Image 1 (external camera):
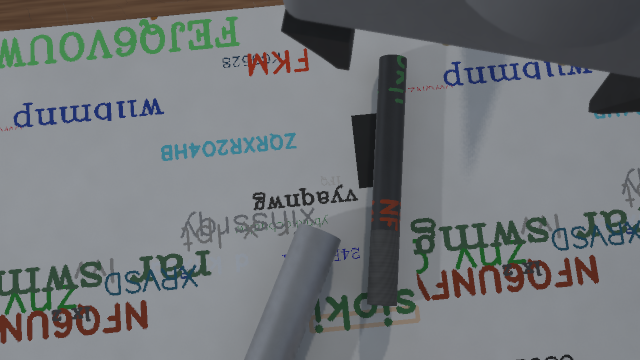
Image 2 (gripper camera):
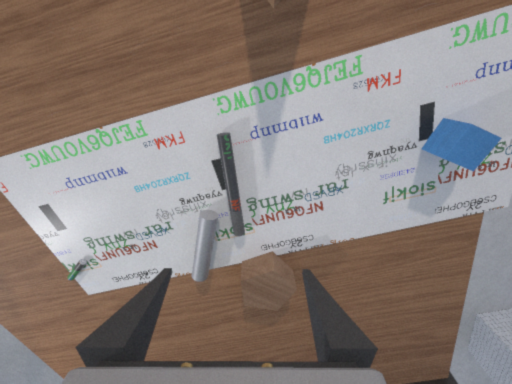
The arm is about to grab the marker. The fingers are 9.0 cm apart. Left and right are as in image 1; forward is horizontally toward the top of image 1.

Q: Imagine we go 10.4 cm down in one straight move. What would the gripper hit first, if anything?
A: Nothing
